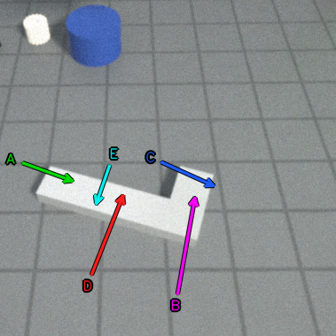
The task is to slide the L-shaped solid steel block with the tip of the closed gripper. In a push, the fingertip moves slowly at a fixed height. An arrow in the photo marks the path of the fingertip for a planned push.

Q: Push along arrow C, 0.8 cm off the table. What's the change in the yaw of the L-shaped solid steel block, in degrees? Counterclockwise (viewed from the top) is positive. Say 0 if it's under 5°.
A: -24

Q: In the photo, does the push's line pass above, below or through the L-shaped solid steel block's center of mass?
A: Above it

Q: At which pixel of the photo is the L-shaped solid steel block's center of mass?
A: (134, 202)

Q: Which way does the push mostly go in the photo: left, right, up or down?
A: right

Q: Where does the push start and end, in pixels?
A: From (161, 162) to (213, 185)
